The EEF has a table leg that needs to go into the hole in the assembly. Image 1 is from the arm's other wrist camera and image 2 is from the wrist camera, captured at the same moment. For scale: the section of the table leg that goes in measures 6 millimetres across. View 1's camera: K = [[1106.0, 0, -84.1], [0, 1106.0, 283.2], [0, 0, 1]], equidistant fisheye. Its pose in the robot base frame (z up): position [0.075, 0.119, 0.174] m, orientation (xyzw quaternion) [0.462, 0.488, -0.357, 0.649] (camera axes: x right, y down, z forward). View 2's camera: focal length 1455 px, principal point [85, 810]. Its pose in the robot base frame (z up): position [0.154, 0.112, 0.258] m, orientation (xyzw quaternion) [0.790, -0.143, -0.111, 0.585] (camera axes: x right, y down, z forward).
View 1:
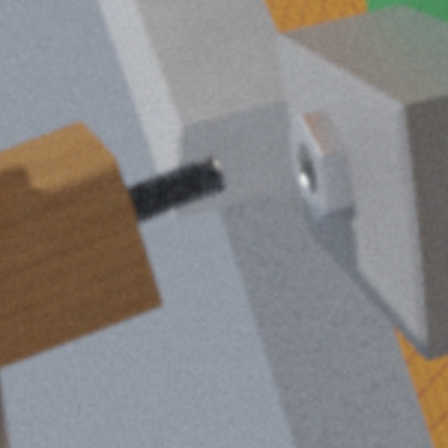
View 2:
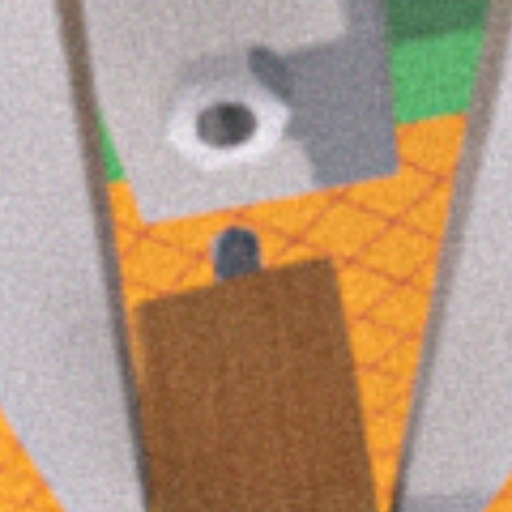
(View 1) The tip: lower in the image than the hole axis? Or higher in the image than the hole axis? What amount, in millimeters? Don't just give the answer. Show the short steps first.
Tip at [218, 172], hole at [307, 169]
Gap along the axis ≈ 11.1 mm
Pushed straight in, it lands at [291, 153]
Its miss has a component of 19.3 px up in the image
Scale that way ≈ 7.2 px/mm
Offset = 19.3 / 7.2 = 2.7 mm
=> 2.7 mm higher
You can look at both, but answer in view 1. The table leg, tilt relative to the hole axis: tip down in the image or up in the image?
up
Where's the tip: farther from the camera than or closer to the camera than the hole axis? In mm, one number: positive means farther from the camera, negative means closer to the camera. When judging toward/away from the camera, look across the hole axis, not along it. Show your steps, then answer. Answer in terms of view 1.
View 1: tip at [218, 172], hole at [307, 169]
View 2: tip at [235, 243], hole at [226, 126]
Let g be the gap along the axis, d the offset away from view 1's camera, and s the offset downward in view 1
s ≈ -2.7 mm
In view 1 it looks 12.2 mm out along the axis: 0.96 g + 0.27 d = 12.2
In view 2 it looks 0.7 mm across the axis (right is positive): 0.52 d + 0.86 s = 0.7
Solving: g = 11.1 mm, d = 5.8 mm
=> +5.8
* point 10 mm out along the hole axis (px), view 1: [239, 187]
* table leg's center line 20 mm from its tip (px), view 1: [87, 222]
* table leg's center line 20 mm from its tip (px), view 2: [252, 380]
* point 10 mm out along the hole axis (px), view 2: [228, 198]
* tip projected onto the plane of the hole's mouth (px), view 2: [233, 165]
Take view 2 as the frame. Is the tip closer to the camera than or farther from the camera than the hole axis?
farther
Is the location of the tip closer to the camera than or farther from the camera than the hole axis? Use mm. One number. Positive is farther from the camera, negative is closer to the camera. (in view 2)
+6.3
